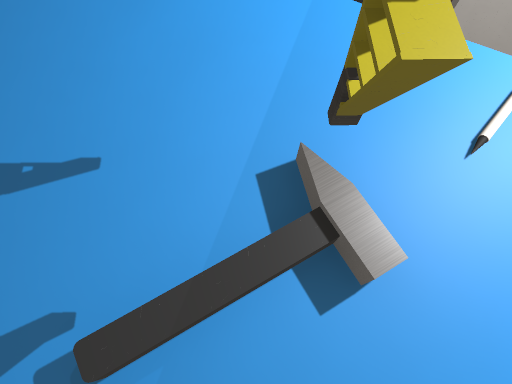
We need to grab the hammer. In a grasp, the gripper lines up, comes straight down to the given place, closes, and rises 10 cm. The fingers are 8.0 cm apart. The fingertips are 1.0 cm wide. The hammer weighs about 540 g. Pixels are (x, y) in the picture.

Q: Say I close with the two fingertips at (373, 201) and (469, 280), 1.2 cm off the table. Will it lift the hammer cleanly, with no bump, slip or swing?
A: No.
